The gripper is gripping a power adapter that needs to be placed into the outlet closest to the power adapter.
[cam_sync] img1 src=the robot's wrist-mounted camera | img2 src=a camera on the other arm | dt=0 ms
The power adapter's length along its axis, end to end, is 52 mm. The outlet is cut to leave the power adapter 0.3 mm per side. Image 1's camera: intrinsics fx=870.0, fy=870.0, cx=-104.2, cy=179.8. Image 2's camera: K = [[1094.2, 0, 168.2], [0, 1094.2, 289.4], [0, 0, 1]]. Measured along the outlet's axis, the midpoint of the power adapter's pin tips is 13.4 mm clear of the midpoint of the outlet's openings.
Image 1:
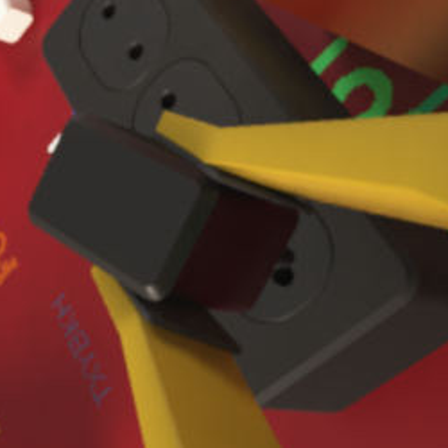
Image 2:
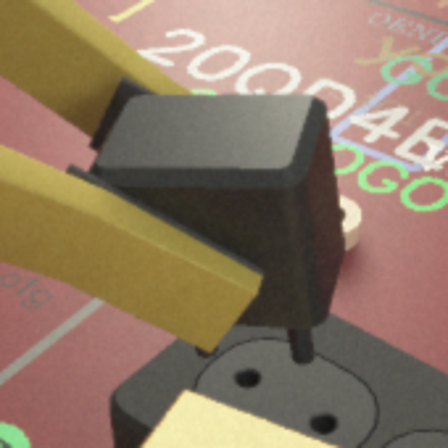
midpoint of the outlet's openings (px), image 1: x=260, y=242
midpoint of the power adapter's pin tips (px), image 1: x=247, y=237
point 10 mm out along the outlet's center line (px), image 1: x=233, y=236
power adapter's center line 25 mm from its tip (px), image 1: x=187, y=220
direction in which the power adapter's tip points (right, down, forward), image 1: [0.74, 0.17, 0.65]
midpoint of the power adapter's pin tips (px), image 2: x=255, y=354
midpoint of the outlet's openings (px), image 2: x=284, y=400
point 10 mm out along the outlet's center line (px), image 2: x=285, y=364
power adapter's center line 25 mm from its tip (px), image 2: x=233, y=257
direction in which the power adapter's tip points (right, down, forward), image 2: [0.21, 0.72, 0.66]
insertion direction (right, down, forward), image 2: [0.05, 0.75, 0.66]
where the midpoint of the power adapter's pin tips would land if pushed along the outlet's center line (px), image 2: x=254, y=402
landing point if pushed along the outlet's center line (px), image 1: x=284, y=245

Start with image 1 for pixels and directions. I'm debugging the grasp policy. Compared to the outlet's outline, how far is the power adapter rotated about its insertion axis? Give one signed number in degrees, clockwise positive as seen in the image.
-26°

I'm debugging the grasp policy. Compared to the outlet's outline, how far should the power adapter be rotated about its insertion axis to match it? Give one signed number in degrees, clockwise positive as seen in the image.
26°

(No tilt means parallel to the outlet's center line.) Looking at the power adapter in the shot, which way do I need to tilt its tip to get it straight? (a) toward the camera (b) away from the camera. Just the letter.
a

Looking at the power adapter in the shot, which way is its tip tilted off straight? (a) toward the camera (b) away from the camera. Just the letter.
b

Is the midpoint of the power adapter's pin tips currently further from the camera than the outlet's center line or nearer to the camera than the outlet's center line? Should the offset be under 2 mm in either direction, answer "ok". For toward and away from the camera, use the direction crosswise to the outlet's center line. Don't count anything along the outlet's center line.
nearer

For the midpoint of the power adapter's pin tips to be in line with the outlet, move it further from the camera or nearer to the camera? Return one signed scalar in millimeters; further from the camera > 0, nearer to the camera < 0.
+5.9
